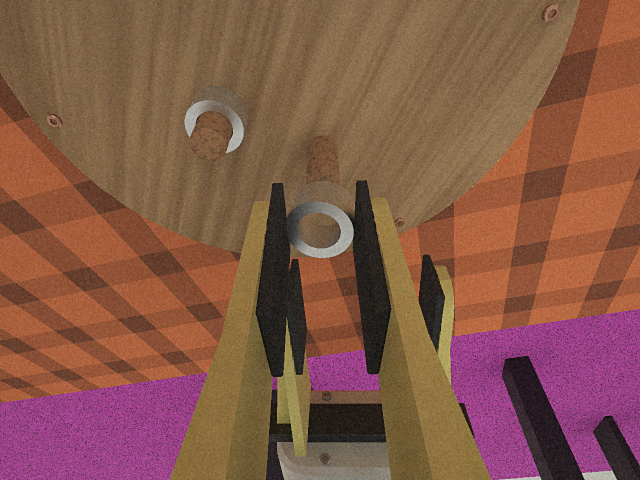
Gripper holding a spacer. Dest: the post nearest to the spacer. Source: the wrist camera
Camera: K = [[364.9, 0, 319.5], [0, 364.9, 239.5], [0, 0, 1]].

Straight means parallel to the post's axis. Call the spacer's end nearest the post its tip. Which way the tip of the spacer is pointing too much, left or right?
It points too much to the right.
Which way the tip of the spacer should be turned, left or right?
It should be turned to the left.
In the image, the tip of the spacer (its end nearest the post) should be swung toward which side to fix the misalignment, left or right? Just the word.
left
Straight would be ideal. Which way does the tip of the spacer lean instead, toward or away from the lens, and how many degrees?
Away from the lens, 8°
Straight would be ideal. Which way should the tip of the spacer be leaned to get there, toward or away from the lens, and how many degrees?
Toward the lens, 8°
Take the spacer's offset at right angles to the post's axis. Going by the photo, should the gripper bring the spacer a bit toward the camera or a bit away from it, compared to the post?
A bit away from the camera, 1.9 mm.
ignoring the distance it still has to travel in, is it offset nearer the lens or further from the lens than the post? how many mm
nearer the lens, 1.9 mm
